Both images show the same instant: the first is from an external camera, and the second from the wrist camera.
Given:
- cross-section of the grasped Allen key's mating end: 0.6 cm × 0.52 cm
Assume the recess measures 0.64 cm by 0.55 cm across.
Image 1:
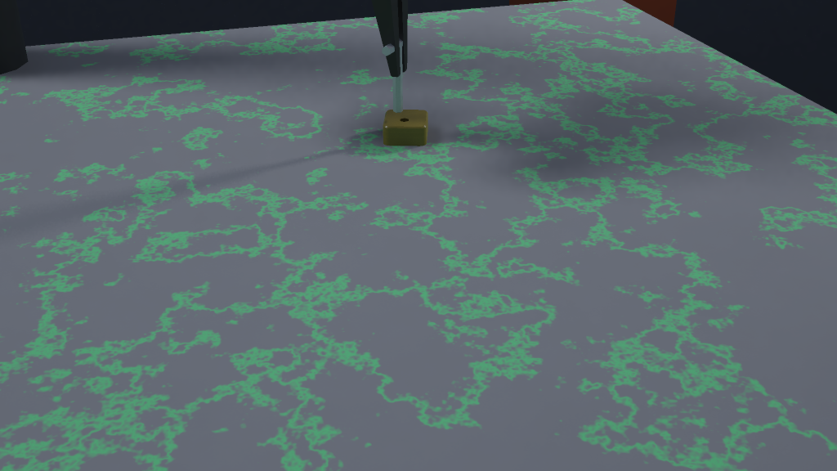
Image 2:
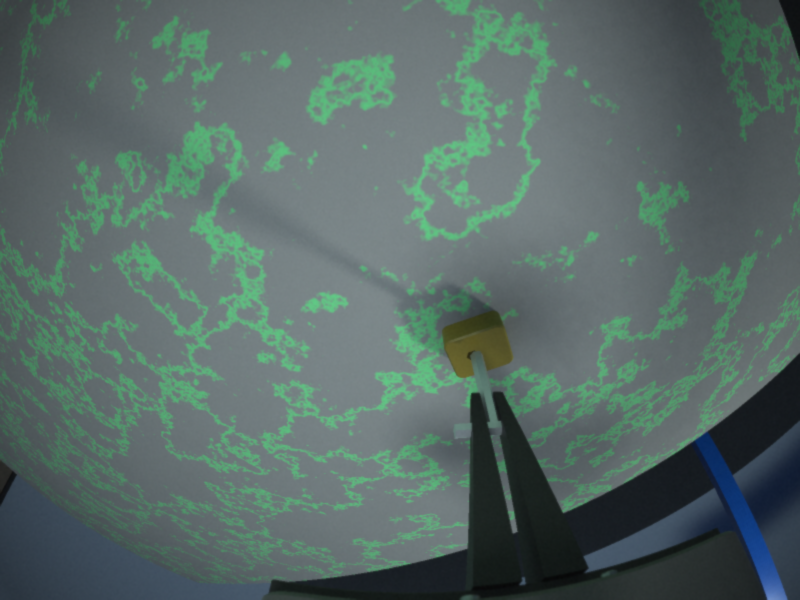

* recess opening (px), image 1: (404, 120)
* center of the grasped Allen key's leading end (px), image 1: (398, 111)
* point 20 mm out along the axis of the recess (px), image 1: (403, 89)
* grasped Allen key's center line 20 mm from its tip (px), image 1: (397, 80)
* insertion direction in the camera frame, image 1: [0.00, 0.88, 0.47]
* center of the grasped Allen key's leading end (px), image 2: (476, 354)
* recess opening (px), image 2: (472, 355)
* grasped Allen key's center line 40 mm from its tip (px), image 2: (492, 422)
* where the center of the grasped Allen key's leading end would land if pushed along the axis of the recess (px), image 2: (474, 348)
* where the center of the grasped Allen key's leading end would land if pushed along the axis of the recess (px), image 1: (398, 118)
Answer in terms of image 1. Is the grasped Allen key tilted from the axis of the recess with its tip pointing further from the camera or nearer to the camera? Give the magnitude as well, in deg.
0 deg
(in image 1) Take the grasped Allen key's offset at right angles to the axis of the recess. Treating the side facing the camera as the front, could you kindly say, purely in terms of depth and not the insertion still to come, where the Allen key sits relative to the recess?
Behind it
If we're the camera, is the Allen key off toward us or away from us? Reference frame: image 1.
away from us
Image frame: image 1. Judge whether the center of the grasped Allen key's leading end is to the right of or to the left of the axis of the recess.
left
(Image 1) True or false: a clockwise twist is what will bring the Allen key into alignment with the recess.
False
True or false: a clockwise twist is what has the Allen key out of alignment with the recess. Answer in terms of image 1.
True
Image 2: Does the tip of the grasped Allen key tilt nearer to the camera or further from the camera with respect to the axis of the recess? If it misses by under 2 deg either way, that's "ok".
ok
